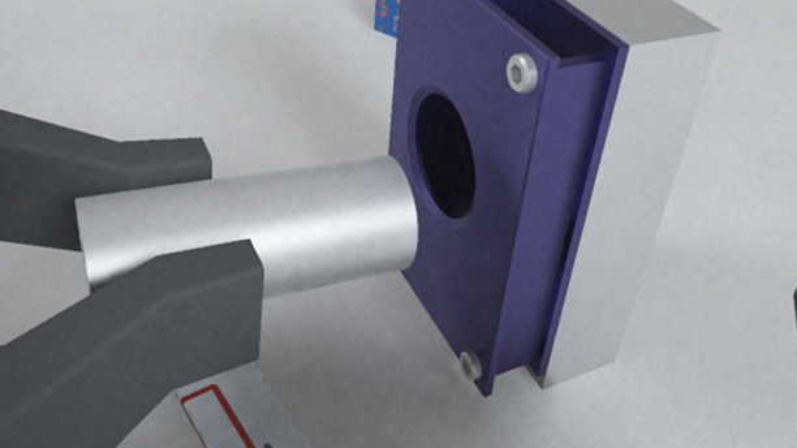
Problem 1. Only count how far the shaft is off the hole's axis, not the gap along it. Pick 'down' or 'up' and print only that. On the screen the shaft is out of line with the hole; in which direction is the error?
down

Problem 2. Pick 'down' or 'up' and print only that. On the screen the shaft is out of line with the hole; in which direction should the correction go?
up

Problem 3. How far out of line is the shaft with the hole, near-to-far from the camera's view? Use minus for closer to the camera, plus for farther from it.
-1 mm

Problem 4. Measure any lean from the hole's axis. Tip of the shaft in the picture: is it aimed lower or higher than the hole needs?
lower

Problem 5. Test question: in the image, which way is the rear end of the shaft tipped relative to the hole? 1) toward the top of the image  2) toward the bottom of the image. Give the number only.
1

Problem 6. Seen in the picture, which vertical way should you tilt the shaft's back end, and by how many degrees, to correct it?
Down, 3°
